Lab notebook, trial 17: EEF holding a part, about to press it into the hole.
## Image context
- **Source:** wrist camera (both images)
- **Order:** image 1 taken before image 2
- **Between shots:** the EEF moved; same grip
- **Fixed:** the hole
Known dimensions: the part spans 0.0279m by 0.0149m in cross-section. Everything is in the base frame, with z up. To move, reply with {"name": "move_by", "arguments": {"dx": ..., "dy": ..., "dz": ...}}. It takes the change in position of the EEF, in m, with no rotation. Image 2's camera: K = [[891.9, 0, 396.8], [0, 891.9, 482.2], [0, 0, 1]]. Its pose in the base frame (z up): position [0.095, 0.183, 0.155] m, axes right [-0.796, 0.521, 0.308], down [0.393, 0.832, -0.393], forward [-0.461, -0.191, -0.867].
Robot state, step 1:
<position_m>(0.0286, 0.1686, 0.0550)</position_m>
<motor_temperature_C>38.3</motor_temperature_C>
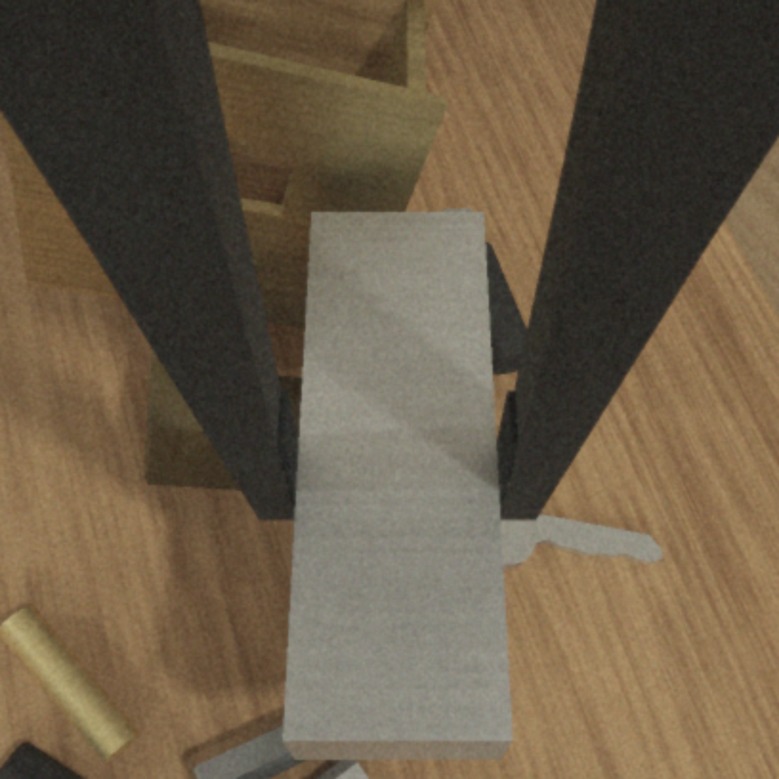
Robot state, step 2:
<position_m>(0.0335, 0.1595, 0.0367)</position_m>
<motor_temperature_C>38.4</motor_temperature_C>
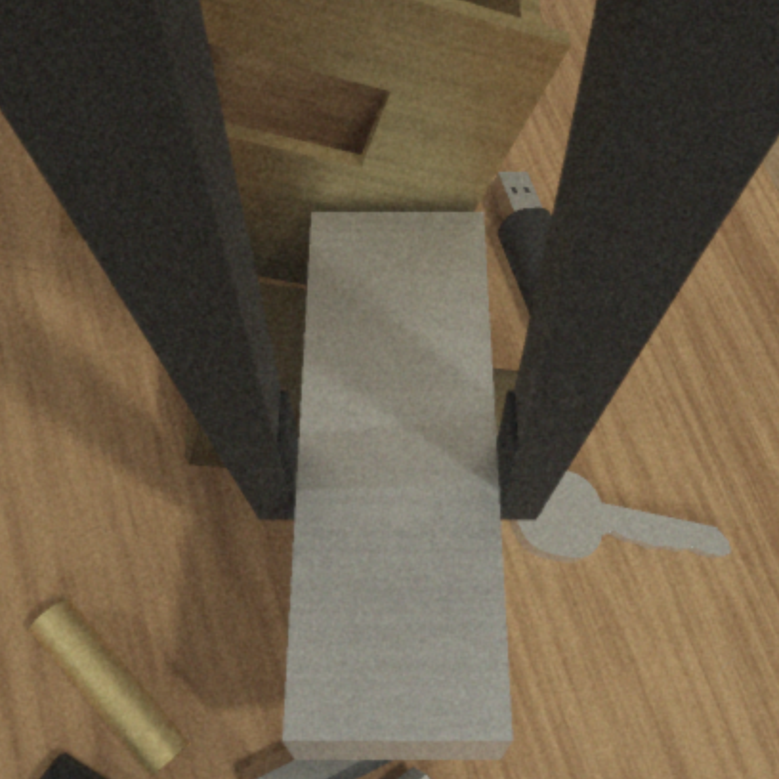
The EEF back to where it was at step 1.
{"name": "move_by", "arguments": {"dx": -0.0049, "dy": 0.0091, "dz": 0.0183}}
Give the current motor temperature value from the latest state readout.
38.4 C
